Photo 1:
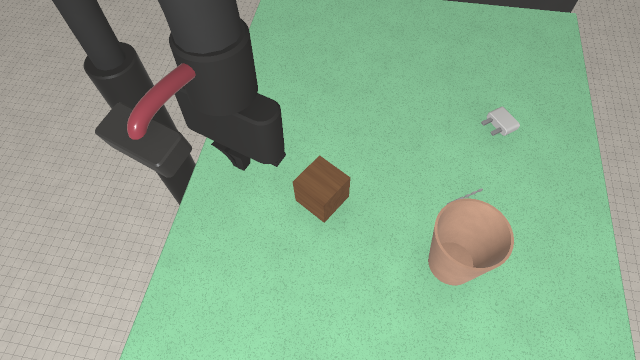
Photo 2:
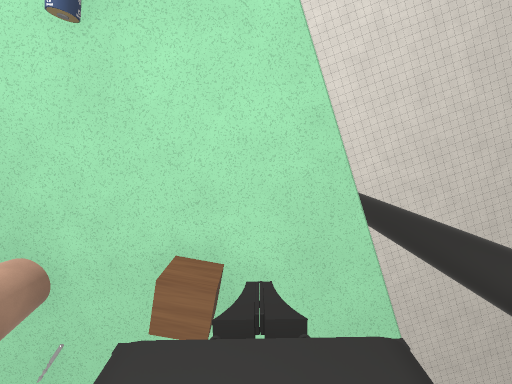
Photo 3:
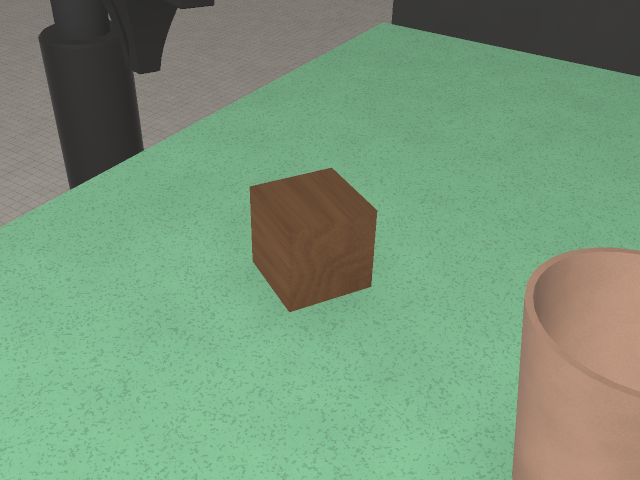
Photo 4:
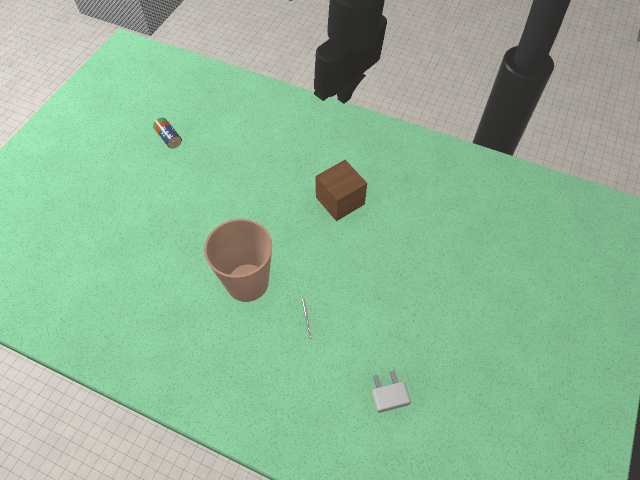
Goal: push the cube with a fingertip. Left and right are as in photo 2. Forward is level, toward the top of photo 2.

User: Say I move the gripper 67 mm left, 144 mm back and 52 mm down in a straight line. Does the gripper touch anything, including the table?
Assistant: No.
